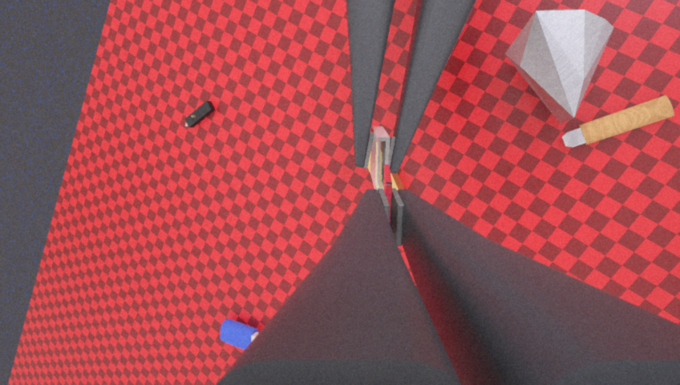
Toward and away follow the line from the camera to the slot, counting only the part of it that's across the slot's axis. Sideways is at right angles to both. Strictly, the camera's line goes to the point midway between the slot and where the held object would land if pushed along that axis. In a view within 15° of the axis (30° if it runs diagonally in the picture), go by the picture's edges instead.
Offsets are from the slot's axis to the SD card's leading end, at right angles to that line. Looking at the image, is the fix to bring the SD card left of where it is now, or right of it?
The fix is to bring it right.

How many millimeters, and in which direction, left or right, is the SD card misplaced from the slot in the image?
3 mm, left

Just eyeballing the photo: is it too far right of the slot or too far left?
It's too far left.

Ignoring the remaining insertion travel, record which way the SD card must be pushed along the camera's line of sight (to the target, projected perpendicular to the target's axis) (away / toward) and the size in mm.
Toward, 4 mm

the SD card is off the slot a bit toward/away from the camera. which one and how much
away, 4 mm

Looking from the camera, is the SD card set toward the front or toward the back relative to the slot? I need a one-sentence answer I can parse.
It is set toward the back.
